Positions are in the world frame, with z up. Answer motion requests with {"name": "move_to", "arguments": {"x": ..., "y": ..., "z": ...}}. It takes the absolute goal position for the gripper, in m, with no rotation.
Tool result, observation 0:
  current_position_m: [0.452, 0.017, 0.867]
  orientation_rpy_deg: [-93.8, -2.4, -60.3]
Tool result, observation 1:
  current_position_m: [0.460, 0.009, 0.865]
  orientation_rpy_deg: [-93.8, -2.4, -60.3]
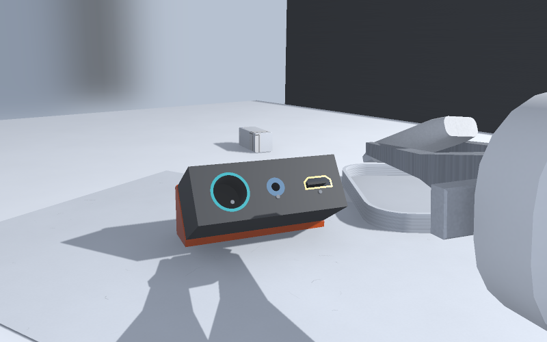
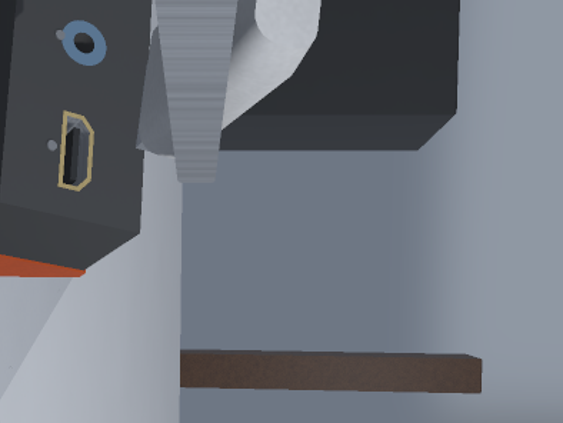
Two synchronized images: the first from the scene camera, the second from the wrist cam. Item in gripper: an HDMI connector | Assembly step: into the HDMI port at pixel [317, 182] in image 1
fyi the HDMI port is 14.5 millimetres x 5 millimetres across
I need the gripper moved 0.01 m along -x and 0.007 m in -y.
{"name": "move_to", "arguments": {"x": 0.450, "y": 0.002, "z": 0.865}}
